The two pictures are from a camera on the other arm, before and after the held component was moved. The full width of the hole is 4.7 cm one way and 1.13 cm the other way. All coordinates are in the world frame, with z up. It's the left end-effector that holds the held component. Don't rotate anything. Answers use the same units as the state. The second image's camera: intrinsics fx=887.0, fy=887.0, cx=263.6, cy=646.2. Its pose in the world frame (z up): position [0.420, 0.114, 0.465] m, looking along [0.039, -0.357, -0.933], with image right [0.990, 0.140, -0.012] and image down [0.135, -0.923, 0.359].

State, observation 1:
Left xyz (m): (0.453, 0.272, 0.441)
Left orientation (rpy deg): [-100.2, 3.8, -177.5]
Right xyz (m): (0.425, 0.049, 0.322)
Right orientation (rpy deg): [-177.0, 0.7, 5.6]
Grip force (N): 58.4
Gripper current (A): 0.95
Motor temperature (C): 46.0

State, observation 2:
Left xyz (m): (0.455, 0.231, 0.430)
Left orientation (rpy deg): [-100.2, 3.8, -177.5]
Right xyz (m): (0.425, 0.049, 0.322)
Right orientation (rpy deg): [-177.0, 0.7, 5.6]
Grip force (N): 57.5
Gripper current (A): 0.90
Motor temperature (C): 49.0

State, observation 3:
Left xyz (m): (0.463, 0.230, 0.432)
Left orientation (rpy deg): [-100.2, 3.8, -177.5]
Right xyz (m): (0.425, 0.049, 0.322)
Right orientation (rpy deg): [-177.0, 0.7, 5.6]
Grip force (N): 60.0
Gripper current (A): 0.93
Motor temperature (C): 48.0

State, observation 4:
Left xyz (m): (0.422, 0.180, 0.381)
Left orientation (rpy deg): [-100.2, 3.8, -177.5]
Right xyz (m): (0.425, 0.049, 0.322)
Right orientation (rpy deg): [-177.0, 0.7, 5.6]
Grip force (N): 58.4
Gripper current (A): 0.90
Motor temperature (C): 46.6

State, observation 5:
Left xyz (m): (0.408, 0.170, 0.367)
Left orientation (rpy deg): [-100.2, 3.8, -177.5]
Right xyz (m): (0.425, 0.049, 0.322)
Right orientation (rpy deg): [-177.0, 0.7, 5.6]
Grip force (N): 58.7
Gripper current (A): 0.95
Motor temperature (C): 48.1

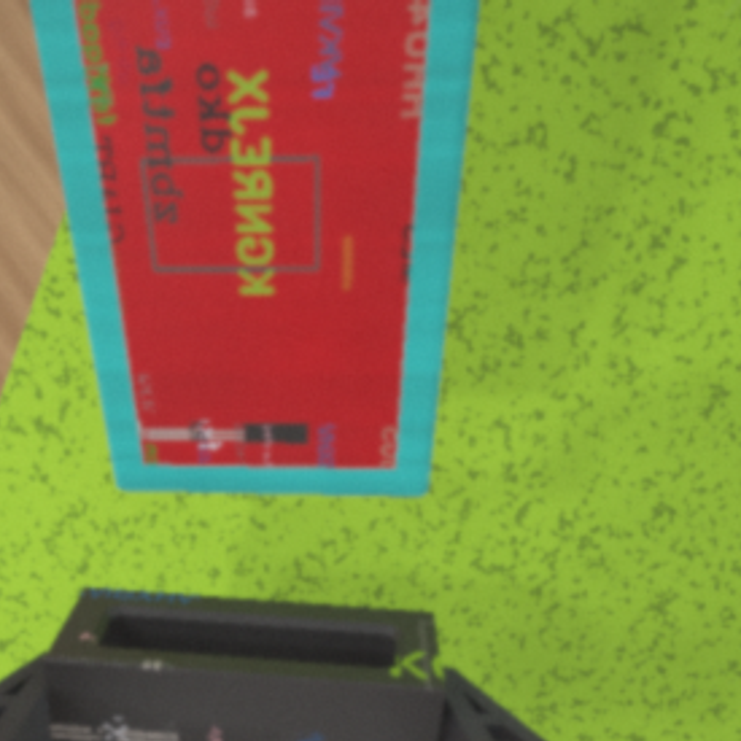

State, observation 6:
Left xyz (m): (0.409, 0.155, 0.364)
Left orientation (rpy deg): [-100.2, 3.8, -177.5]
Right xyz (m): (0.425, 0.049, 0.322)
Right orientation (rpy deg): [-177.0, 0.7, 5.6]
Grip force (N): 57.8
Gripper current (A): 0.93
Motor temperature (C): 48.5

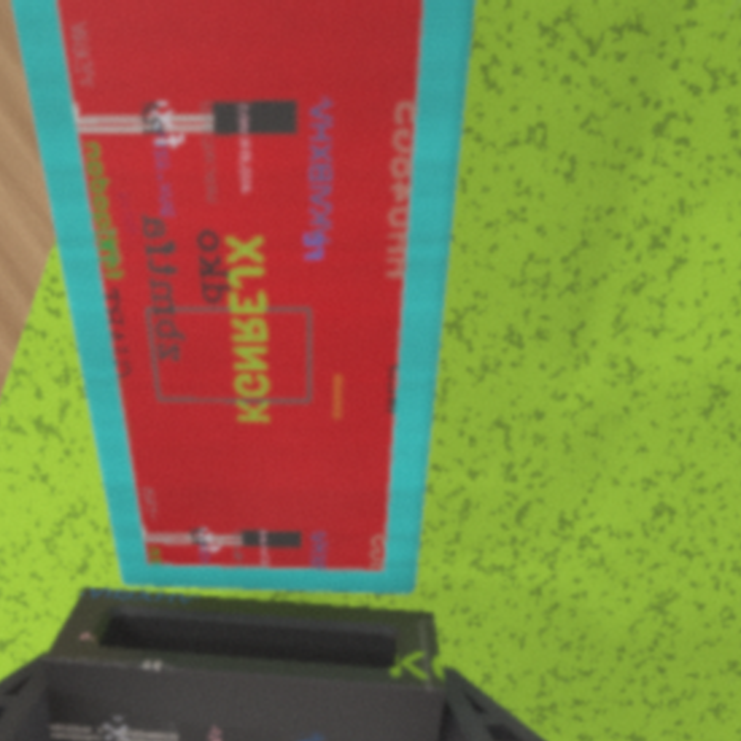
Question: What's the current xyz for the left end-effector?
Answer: (0.409, 0.155, 0.364)
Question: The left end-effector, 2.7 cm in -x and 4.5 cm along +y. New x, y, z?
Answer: (0.382, 0.200, 0.364)
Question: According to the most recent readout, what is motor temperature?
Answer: 48.5 C
